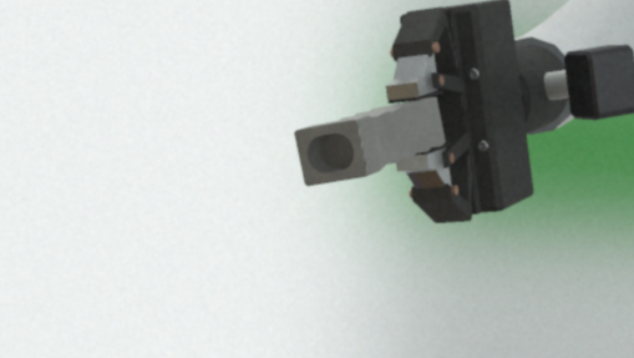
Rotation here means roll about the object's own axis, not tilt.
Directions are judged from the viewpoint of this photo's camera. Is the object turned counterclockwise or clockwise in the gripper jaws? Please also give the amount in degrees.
counterclockwise, 4 degrees
